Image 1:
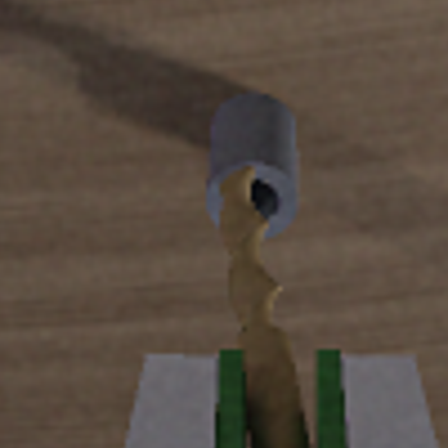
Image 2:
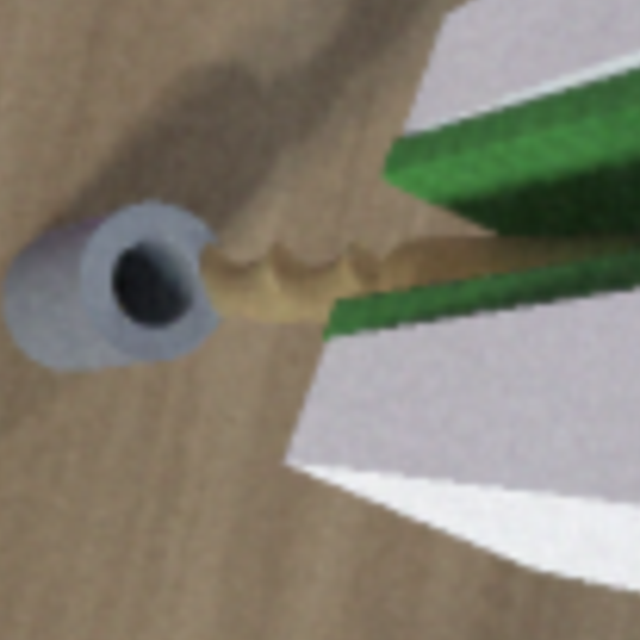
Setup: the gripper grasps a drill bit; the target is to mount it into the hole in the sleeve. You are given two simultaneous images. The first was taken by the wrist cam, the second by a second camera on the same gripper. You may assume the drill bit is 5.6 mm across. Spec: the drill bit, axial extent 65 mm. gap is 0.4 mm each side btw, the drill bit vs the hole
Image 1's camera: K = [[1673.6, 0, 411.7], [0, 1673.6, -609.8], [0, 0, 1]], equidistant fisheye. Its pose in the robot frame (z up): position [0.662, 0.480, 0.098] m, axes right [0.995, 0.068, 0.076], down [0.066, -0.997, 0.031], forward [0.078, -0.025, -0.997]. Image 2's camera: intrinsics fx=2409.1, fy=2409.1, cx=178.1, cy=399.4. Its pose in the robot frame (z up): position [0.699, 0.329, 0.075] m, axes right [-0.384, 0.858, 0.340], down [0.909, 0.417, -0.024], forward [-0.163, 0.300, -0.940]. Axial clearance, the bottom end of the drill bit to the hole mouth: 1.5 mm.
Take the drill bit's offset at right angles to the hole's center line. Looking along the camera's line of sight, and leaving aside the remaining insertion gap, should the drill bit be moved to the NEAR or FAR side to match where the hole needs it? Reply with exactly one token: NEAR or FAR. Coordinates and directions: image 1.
FAR
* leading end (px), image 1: [237, 180]
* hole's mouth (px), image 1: [252, 201]
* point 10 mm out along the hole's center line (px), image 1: [251, 242]
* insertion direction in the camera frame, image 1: [-0.08, -0.03, 1.00]
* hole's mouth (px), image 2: [155, 282]
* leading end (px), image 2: [218, 279]
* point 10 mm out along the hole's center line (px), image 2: [204, 271]
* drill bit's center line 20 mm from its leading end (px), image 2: [319, 283]
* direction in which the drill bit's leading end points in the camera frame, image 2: [-0.30, -0.06, 0.95]
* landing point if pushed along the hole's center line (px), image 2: [210, 281]
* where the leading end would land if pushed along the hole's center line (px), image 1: [237, 174]

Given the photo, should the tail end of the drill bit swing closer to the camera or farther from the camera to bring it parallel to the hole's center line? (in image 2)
farther

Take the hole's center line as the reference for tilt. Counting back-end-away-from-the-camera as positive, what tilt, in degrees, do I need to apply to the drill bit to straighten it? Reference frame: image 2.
3 degrees

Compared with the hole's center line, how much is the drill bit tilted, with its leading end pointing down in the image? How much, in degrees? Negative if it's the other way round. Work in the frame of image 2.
-4

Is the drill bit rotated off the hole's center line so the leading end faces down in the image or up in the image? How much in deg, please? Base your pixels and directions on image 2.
4 degrees up
